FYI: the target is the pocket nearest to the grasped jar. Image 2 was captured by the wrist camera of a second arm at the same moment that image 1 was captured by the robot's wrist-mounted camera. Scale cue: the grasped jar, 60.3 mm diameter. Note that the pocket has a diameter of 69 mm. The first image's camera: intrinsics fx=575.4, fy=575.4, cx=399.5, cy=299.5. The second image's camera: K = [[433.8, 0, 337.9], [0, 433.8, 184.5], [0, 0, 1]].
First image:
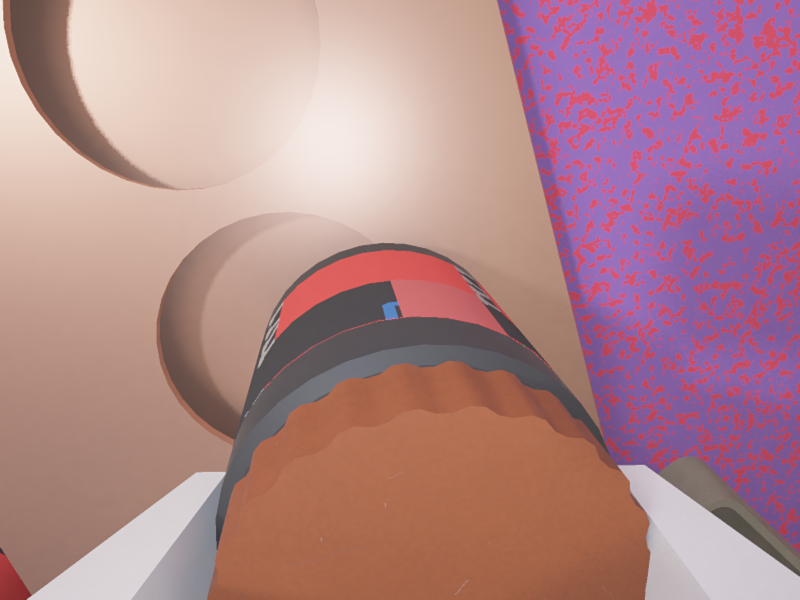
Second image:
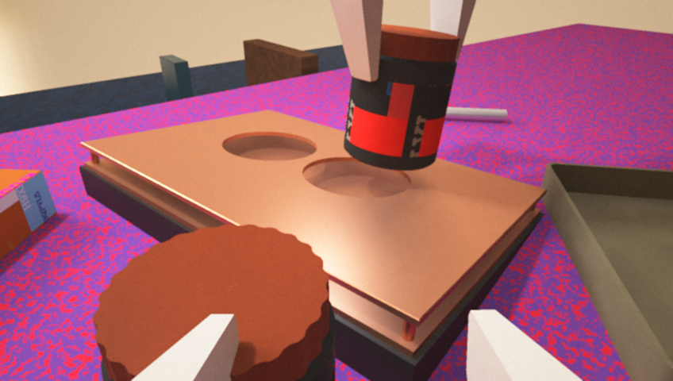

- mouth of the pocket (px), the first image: [291, 341]
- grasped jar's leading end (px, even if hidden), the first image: [384, 358]
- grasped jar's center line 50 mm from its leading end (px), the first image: [411, 480]
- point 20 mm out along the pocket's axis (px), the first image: [285, 370]
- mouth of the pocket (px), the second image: [356, 175]
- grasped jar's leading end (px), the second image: [388, 153]
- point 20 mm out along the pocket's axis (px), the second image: [359, 144]
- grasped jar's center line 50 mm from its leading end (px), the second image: [402, 76]
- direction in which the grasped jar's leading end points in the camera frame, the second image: [-0.11, 0.90, 0.42]
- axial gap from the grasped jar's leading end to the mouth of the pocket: 12.1 mm
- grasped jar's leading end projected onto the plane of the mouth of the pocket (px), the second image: [386, 170]
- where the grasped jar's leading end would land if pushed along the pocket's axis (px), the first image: [380, 341]
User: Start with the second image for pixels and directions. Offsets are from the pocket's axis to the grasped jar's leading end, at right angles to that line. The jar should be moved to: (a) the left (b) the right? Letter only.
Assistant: a
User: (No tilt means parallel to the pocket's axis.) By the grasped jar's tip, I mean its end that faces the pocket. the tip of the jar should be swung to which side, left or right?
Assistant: right
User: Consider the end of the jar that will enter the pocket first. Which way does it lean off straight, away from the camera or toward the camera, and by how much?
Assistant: Away from the camera, 2°
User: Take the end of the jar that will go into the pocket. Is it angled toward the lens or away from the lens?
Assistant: Away from the lens
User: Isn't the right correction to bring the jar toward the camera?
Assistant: Yes
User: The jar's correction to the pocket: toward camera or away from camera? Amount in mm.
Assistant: Toward camera, 14.7 mm.
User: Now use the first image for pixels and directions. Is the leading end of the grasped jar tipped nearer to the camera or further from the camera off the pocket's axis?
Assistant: nearer
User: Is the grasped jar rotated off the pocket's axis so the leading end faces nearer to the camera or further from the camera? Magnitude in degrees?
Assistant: nearer, 3 degrees
